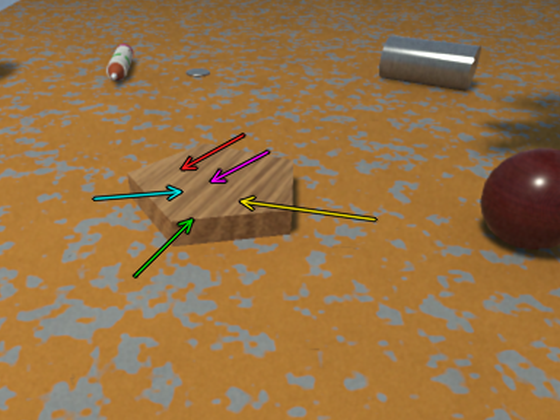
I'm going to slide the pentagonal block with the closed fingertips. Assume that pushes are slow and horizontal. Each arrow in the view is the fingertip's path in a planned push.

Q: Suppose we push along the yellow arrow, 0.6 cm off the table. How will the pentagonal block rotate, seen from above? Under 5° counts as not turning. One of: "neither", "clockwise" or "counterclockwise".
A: clockwise
